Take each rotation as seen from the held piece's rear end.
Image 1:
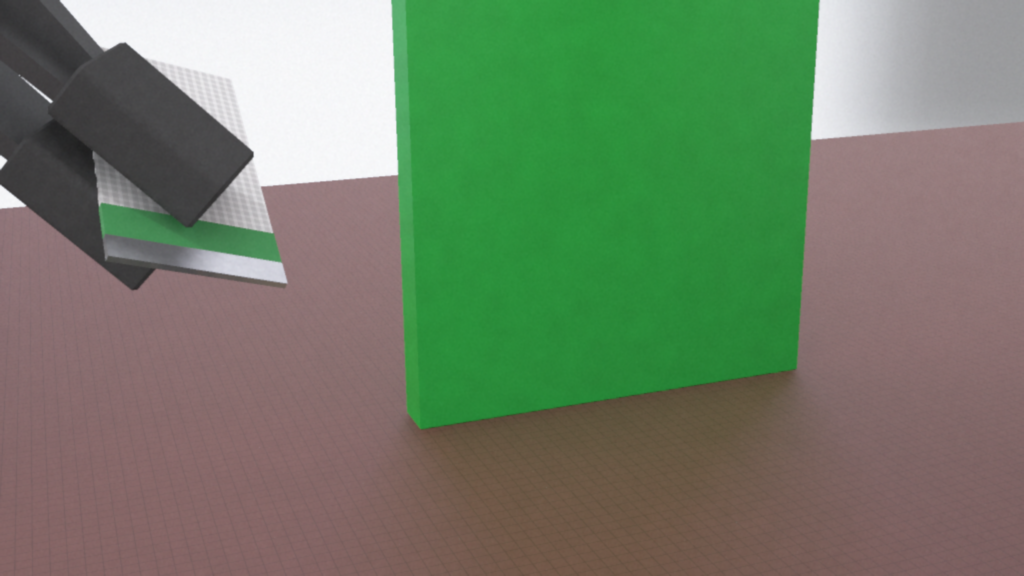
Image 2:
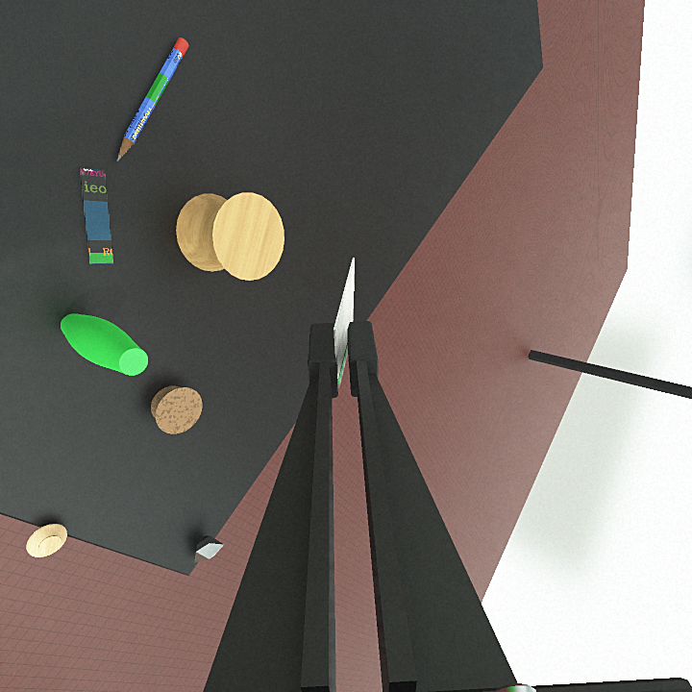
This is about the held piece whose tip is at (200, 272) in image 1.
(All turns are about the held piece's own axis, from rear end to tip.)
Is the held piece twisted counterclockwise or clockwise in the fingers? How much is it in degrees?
Clockwise, 16°
